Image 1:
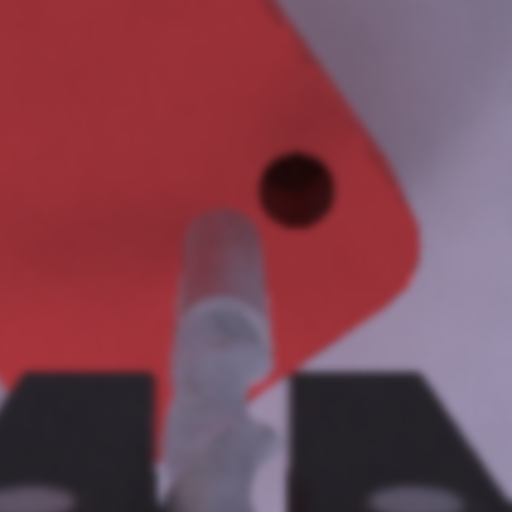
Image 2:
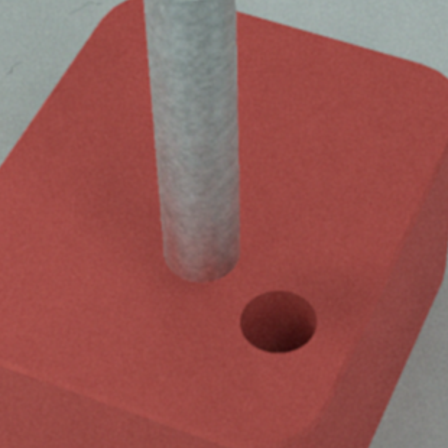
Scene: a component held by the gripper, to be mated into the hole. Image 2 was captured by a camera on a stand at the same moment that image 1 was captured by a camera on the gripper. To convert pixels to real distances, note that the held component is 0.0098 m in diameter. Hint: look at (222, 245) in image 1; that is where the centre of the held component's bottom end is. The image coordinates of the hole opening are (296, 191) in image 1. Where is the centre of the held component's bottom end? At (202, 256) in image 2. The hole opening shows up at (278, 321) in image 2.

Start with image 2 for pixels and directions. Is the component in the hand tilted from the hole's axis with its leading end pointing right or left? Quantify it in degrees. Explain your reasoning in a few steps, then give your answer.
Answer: Leading end at (202, 256)
30 mm back along its center line: (194, 95)
If it were straight, that would be at (189, 94)
The difference has a component of 4.7 px right
At about 8.8 px/mm, that's 4.7 / 8.8 = 0.5 mm
Its rear end leans asin(0.5 / 30) = 1° that way, so its leading end points left
Answer: Left, 1°

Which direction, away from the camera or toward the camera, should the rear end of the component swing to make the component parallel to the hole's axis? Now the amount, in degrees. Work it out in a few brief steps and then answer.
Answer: Leading end at (202, 256)
30 mm back along its center line: (194, 95)
If it were straight, that would be at (189, 94)
The difference has a component of 1.4 px toward the camera
At about 6.4 px/mm, that's 1.4 / 6.4 = 0.2 mm
Its rear end leans asin(0.2 / 30) = 0° that way
Answer: 0°

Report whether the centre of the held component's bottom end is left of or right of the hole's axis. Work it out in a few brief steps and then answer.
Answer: Leading end at (202, 256), hole at (278, 321)
Gap along the axis ≈ 7.2 mm
Pushed straight in, it lands at (205, 290)
Its miss has a component of 71.8 px left
Scale that way ≈ 7.64 px/mm
Offset = 71.8 / 7.64 = 9.4 mm
Answer: Left

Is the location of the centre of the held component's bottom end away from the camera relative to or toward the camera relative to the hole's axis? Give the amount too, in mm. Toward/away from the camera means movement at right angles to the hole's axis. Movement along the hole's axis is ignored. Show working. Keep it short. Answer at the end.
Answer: Leading end at (202, 256), hole at (278, 321)
Gap along the axis ≈ 7.2 mm
Pushed straight in, it lands at (205, 290)
Its miss has a component of 35.2 px away from the camera
Scale that way ≈ 6.16 px/mm
Offset = 35.2 / 6.16 = 5.7 mm
Answer: Away, 5.7 mm
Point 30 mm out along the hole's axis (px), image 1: (303, 239)
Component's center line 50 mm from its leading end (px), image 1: (222, 347)
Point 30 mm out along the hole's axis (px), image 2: (275, 170)
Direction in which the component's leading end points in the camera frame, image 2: [-0.01, 0.60, 0.80]
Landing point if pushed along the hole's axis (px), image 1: (223, 233)

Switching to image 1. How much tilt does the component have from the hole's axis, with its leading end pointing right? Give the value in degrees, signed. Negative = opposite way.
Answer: -1

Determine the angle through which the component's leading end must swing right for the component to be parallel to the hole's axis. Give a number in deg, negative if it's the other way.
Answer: 1
